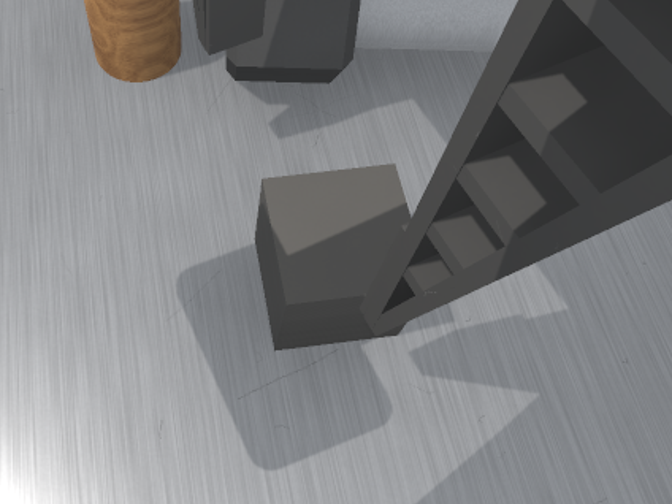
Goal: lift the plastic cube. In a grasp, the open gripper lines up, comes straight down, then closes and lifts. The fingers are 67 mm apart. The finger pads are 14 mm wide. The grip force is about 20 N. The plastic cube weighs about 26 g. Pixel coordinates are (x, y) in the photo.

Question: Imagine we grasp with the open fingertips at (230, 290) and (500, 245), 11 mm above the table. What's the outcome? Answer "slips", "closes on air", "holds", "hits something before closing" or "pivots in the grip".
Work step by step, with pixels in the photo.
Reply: Way in: clear.
The fingers overlap it by 20 mm from their tips.
Width at the pads: 30 mm
Once gripped, the pads press on it head-on.
Weight: about 26 g
Center of mass: (332, 260), 2 mm horizontally from the middle of where it's gripped
The pads can hold that.
Answer: holds
